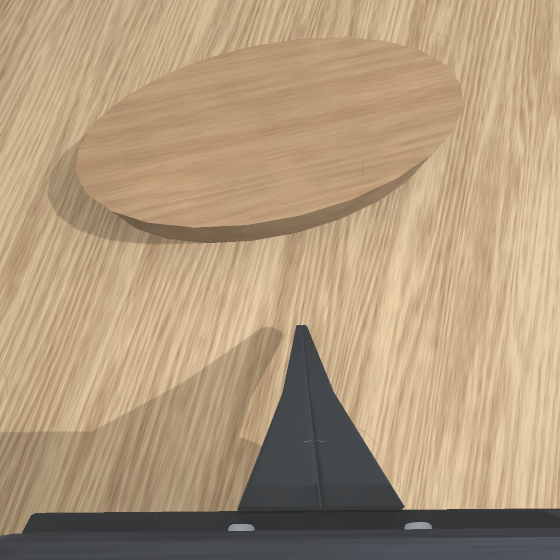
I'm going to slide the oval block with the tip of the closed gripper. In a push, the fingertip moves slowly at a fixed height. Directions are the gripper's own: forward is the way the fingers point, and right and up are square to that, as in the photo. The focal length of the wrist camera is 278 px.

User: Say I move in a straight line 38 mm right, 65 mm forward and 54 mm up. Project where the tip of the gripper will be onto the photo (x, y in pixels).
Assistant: (377, 148)

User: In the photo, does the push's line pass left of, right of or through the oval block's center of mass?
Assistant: Right of it

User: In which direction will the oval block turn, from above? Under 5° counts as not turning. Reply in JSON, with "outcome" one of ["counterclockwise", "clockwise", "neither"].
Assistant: {"outcome": "counterclockwise"}
